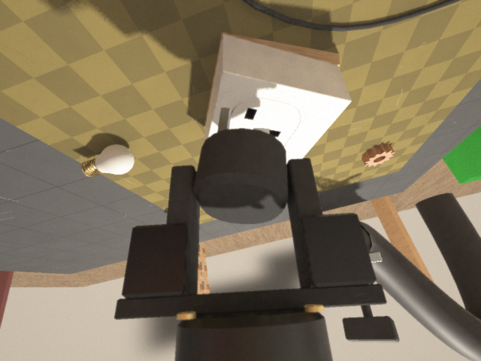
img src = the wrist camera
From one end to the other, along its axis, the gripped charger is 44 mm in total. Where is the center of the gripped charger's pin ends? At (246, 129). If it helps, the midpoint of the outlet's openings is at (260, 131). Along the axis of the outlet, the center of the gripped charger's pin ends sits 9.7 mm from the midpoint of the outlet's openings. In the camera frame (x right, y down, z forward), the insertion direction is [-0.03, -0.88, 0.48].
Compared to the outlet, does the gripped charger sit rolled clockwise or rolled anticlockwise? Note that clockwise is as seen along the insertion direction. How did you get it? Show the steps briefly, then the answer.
Across its tip, its midline runs from (224, 128) to (269, 130)
Matched to the outlet, that would run from (224, 124) to (267, 134)
So it's rolled about 17° anticlockwise
So: Anticlockwise
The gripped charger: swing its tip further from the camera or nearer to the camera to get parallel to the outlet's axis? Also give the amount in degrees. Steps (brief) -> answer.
If it were straight, the gripped charger would be seen about 47° from end-on
It's seen about 46° from end-on
Its back end leans 47 - 46 = 1° nearer to the camera, so its tip points further from the camera
So: Nearer, 1°
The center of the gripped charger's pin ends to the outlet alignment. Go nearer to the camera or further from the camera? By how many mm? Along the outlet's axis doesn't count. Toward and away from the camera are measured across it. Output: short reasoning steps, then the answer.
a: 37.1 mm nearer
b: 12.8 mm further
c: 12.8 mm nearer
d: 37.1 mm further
Tip at (246, 129), outlet at (260, 131)
Gap along the axis ≈ 9.7 mm
Pushed straight in, it lands at (245, 115)
Its miss has a component of 16.7 px nearer to the camera
Scale that way ≈ 1.3 px/mm
Offset = 16.7 / 1.3 = 12.8 mm
So: b
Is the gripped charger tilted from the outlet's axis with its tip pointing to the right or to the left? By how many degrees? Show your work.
Tip at (246, 129)
30 mm back along its center line: (242, 179)
If it were straight, that would be at (249, 180)
The difference has a component of 6.8 px to the left
At about 2.23 px/mm, that's 6.8 / 2.23 = 3.0 mm
Its back end leans asin(3.0 / 30) = 6° that way, so its tip points to the right
So: Right, 6°
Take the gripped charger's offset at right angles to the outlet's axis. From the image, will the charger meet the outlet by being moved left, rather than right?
No
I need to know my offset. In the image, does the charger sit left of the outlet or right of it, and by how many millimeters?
Left of it, 7.5 mm
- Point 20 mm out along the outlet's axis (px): (263, 159)
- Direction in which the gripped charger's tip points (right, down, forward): [0.07, -0.87, 0.49]
